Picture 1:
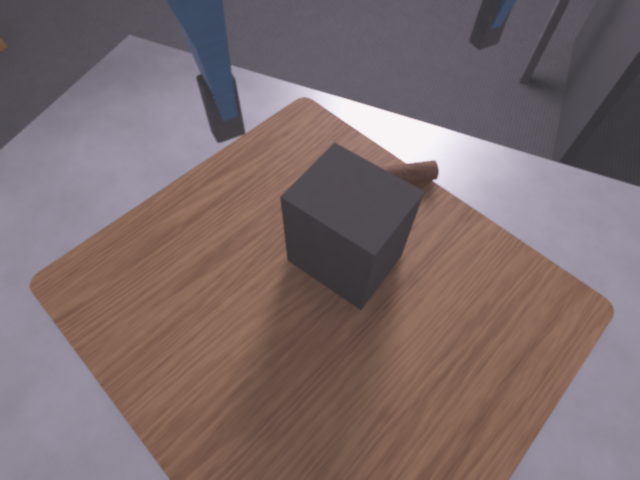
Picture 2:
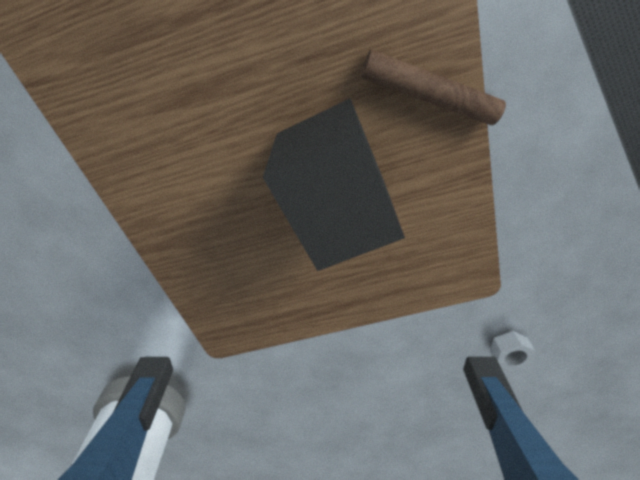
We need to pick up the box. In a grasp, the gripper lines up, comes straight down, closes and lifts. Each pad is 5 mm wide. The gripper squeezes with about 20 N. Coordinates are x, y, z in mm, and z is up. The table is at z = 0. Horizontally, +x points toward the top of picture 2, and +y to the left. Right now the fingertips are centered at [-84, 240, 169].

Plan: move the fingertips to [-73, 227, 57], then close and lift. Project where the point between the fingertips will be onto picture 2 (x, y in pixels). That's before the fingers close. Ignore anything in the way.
[340, 197]

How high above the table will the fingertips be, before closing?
57 mm

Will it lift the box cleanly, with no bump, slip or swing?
Yes.

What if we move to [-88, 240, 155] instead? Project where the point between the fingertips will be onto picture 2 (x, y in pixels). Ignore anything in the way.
[318, 342]

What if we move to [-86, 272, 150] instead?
[238, 328]

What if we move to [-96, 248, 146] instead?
[298, 337]

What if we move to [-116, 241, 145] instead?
[316, 369]

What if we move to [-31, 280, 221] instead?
[75, 398]

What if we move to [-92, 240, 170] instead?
[319, 381]

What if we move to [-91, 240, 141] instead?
[318, 322]

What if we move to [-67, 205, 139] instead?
[407, 273]
